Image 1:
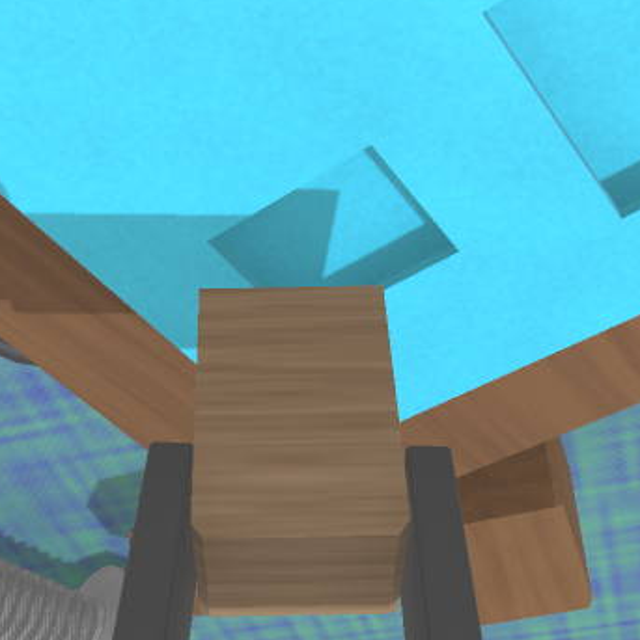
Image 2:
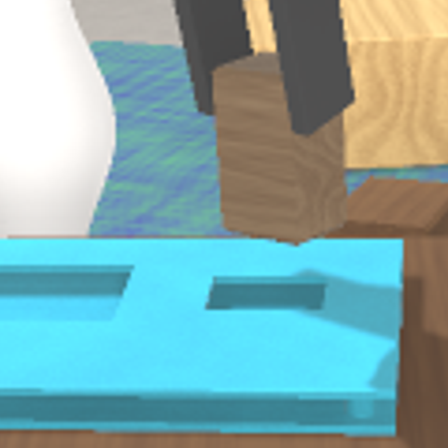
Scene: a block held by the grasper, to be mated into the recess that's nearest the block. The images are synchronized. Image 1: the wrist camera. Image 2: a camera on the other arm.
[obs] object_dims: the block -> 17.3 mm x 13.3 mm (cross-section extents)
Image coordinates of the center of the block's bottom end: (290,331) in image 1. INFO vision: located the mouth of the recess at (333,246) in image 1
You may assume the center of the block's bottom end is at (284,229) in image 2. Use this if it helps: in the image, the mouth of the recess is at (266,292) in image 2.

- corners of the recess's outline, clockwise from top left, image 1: (206,241), (371,144), (459,251), (300,333)
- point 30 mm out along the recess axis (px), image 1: (335,469)
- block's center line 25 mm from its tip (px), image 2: (277,86)
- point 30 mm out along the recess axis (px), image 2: (264,127)
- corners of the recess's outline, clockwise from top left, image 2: (214,275), (327,275), (322,309), (204,309)
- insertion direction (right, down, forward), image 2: [0.06, 0.88, 0.48]
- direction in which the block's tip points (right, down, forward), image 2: [0.10, 0.89, 0.45]
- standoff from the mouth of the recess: 12.5 mm
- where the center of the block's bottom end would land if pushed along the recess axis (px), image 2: (285,296)
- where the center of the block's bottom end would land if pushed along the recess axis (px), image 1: (292,247)
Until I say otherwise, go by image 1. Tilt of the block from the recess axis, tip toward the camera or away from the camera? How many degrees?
0 deg
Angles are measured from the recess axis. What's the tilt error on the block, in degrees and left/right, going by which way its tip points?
3° left
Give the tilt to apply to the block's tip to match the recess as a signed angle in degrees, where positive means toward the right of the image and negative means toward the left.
+3°
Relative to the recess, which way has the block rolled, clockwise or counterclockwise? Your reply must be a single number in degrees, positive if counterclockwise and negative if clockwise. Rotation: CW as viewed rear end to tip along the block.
-37
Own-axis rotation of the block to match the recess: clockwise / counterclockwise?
counterclockwise
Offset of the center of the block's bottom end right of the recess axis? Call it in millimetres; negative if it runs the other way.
-4.2
